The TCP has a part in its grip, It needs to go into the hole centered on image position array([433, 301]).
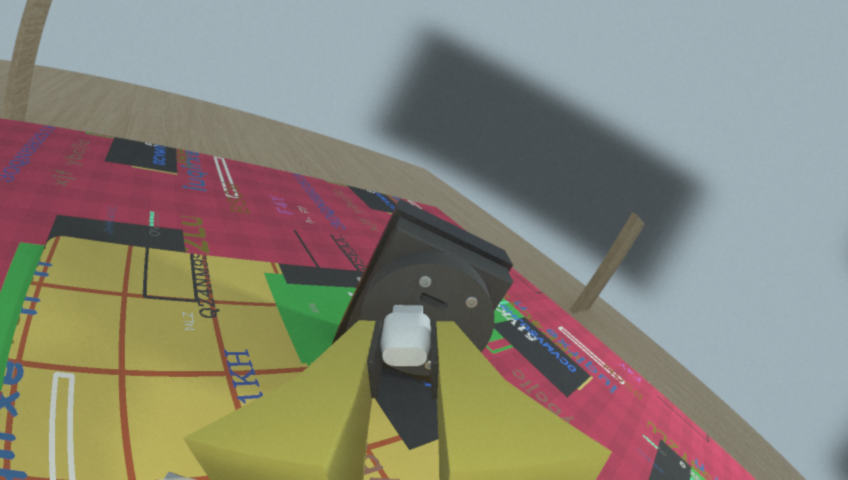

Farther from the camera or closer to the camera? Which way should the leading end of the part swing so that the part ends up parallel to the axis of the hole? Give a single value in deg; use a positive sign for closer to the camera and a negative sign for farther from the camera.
0
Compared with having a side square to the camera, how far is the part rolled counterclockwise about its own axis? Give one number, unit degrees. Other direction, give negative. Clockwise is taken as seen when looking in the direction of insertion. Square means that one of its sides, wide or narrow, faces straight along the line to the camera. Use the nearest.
5
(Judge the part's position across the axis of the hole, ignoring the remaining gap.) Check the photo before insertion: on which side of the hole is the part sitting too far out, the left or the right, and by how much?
The left, 10.6 mm
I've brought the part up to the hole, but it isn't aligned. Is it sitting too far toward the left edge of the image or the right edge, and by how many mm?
The left edge, 10.6 mm
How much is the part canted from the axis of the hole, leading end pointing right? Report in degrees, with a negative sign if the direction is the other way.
0
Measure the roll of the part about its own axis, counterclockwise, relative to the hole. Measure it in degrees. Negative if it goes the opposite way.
27
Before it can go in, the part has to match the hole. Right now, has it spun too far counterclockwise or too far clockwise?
counterclockwise
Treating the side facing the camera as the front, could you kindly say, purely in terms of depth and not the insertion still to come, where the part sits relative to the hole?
Behind it
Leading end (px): (408, 309)
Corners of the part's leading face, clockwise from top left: (393, 304), (423, 305), (423, 313), (393, 313)
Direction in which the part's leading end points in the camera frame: [0.00, -0.34, 0.94]
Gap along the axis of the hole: 2.4 mm
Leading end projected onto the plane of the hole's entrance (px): (408, 306)
